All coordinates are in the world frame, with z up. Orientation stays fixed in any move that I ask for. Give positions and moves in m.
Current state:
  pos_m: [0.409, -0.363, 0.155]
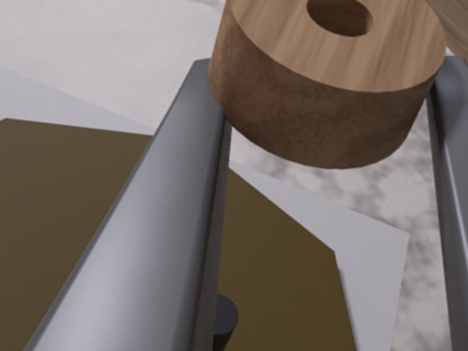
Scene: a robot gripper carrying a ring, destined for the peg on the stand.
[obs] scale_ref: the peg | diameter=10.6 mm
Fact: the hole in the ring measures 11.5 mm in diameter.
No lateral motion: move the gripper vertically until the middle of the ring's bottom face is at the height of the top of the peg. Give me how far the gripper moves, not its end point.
[0.000, 0.000, -0.068]
